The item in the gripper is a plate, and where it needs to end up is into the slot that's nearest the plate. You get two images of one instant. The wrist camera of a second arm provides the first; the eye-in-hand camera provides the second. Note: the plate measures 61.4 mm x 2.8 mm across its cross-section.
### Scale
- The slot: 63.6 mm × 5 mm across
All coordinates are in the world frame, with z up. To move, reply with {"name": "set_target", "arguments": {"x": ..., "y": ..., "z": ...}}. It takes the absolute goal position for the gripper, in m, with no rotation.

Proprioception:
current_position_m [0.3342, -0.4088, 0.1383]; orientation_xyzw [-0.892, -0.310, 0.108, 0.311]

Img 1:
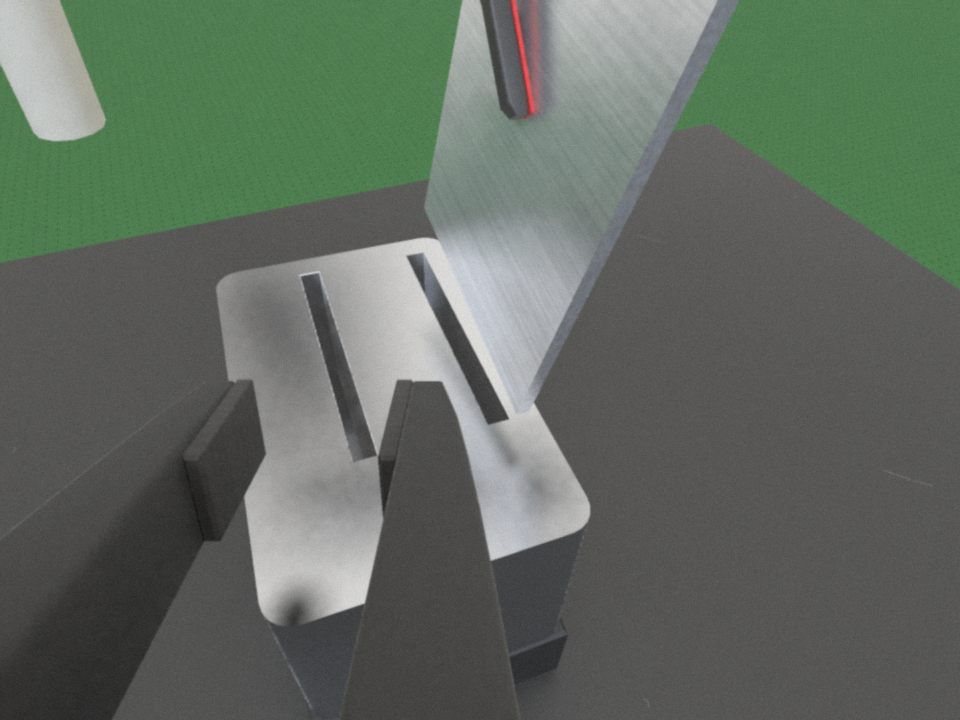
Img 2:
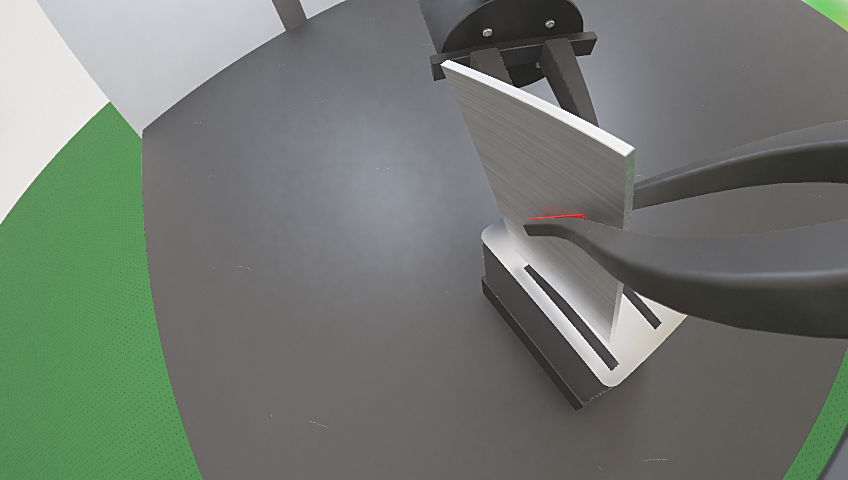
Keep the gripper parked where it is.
{"name": "set_target", "arguments": {"x": 0.3342, "y": -0.4088, "z": 0.1383}}
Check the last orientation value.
[-0.892, -0.310, 0.108, 0.311]
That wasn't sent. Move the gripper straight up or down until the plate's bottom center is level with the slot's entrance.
{"name": "set_target", "arguments": {"x": 0.3342, "y": -0.4088, "z": 0.1239}}
